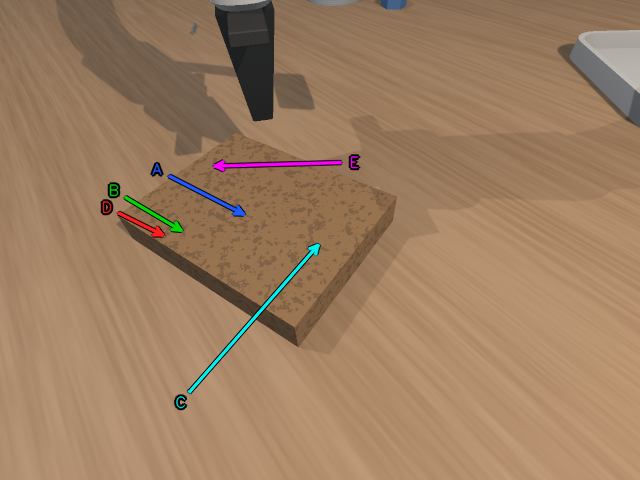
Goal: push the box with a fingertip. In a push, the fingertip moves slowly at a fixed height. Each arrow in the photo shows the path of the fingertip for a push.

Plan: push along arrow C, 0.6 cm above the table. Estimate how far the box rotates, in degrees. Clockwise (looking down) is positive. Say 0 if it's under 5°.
-34
